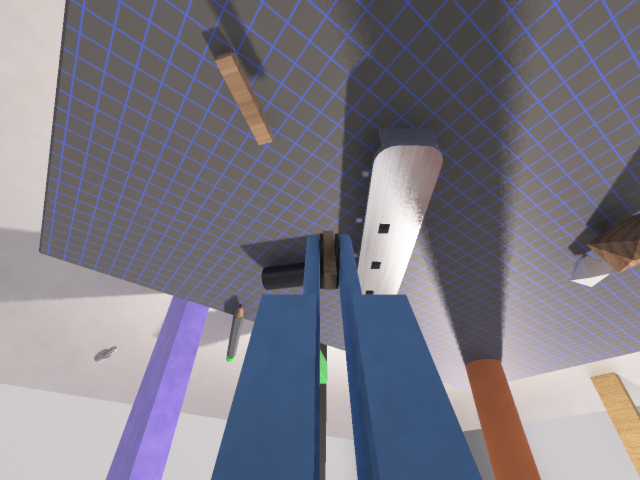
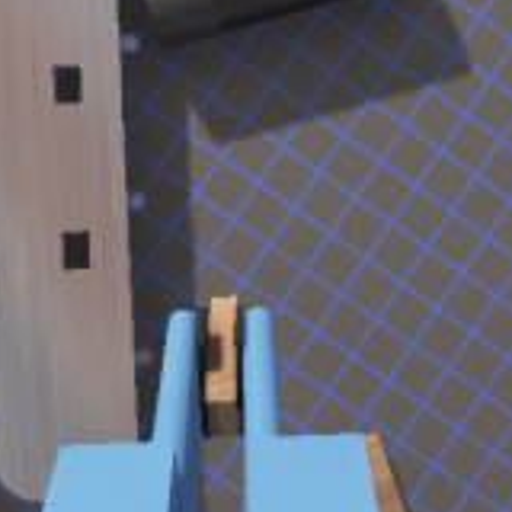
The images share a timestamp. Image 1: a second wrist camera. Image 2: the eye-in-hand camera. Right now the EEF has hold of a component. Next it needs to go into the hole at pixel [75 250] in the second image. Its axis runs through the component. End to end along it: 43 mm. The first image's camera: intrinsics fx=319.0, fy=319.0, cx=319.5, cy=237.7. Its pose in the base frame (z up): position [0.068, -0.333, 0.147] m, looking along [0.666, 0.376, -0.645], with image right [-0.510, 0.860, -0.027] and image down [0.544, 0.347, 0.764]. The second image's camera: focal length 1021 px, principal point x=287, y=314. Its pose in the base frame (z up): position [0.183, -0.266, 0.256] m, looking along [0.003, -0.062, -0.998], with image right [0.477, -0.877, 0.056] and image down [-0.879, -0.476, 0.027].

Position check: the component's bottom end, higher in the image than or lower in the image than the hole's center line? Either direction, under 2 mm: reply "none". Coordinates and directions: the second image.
Lower

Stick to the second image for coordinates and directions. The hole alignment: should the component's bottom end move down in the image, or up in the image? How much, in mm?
Up, 13.9 mm
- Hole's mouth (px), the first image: x=383, y=228
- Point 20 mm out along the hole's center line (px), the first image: x=387, y=255
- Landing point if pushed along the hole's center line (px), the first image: x=328, y=209
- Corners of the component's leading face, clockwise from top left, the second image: x=211, y=297, x=236, y=296, x=237, y=328, x=213, y=329
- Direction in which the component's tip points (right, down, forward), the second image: [-0.04, -0.44, 0.90]
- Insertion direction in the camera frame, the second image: [-0.06, -0.03, 1.00]
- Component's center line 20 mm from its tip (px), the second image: x=223, y=357
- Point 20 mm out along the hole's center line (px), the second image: x=61, y=247
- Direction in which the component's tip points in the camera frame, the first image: [0.00, -0.43, 0.90]
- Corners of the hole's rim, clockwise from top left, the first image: x=379, y=223, x=390, y=223, x=388, y=233, x=377, y=233
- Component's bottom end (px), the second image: x=224, y=312

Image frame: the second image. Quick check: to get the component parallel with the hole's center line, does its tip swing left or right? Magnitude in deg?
0°
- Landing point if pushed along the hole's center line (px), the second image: x=225, y=310

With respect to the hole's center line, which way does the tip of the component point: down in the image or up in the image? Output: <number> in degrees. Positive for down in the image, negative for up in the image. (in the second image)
-24

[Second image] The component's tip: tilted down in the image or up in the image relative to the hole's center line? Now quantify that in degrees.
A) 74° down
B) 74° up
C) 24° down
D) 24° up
D
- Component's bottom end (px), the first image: x=327, y=236

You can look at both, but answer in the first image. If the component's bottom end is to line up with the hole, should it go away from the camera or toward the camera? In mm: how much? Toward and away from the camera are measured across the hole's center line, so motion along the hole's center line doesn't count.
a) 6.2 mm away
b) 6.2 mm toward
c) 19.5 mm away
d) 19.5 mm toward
c

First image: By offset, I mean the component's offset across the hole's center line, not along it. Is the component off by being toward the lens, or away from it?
Toward the lens, 19.5 mm.
